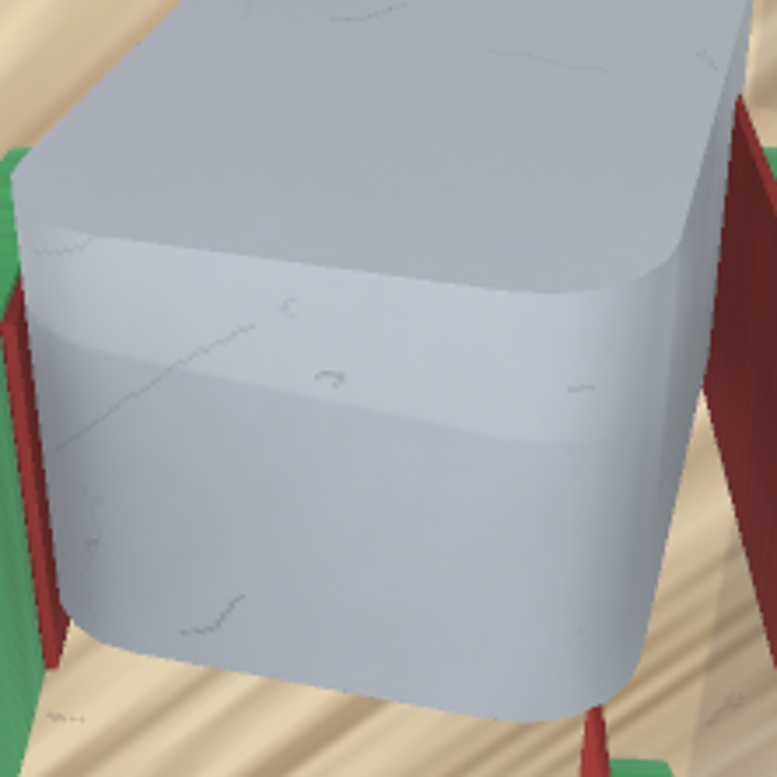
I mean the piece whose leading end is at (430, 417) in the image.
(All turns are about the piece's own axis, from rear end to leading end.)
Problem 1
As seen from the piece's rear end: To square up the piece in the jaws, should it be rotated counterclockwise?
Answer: Yes
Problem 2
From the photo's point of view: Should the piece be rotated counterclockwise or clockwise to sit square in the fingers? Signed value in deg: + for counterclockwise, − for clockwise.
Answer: 14
